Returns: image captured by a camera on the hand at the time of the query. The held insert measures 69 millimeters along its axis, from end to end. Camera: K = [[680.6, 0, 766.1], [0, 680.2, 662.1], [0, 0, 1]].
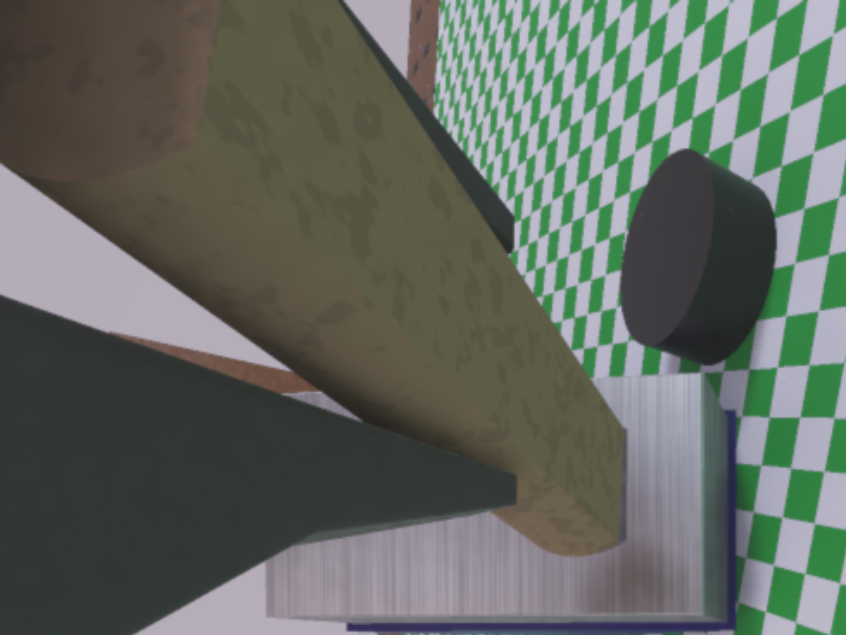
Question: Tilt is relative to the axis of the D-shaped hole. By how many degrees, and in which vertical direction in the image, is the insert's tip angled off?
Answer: 9° down
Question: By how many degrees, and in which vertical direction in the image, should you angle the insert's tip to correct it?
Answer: 9° up
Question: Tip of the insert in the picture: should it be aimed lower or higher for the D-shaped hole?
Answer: higher
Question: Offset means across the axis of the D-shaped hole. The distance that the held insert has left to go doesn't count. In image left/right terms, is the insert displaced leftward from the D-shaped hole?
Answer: No
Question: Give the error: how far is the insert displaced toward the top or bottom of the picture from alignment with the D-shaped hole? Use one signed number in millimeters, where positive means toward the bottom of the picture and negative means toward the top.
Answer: +4.1 mm
